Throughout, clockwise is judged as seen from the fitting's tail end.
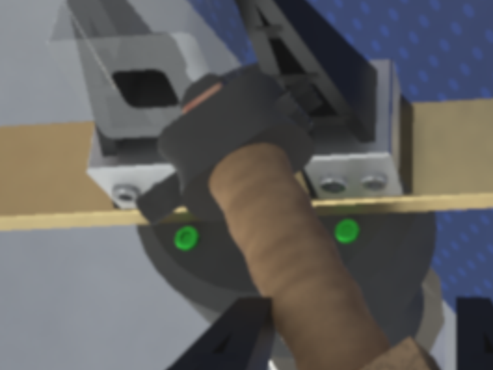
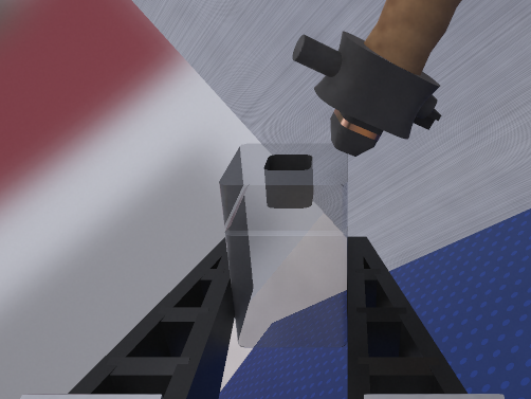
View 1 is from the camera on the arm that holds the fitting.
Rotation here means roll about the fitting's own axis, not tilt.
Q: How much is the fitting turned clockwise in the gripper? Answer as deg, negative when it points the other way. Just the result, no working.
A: -21
